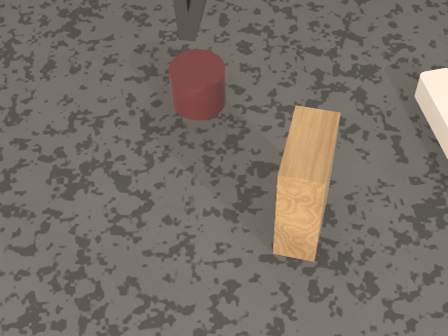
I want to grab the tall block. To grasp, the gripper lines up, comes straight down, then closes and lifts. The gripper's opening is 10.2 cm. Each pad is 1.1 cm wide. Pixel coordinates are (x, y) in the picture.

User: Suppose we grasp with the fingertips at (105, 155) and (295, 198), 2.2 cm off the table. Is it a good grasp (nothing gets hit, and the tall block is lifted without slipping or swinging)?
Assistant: No
